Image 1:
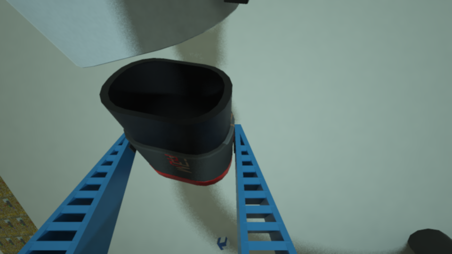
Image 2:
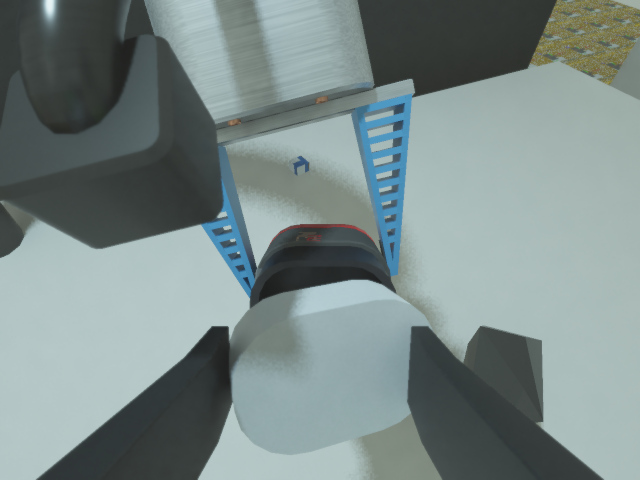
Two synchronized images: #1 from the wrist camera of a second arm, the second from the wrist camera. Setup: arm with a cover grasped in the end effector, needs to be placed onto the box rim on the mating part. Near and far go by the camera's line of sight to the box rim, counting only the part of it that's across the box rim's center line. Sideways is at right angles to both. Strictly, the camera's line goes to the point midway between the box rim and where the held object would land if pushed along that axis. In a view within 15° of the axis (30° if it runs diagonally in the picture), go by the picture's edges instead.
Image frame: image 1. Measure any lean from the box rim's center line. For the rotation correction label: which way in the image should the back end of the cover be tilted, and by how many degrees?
Right, 14°
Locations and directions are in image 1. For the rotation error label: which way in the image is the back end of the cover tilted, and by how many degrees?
Left, 14°
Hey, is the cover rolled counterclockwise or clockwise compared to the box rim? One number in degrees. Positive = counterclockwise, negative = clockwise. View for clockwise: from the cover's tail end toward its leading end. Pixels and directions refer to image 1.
5
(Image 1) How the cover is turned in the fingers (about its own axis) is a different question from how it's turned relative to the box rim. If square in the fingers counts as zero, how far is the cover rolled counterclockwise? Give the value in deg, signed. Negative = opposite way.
5
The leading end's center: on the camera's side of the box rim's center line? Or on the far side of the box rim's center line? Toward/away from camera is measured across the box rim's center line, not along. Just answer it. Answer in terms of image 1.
far side
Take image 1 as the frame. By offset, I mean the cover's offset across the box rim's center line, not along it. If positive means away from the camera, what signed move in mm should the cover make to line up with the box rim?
-3 mm
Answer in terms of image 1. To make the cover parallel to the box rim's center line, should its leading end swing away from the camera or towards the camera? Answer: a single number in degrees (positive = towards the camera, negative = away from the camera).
-10
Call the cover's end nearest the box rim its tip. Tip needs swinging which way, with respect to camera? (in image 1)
Away from the camera.
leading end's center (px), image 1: [155, 26]
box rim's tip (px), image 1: [167, 85]
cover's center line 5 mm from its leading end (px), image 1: [145, 7]
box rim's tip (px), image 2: [323, 308]
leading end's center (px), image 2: [322, 346]
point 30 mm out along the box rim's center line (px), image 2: [324, 349]
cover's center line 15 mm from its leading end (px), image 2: [338, 371]
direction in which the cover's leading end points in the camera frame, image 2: [-0.29, -0.19, 0.94]
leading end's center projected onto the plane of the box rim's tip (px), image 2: [321, 318]
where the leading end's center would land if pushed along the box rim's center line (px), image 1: [172, 80]
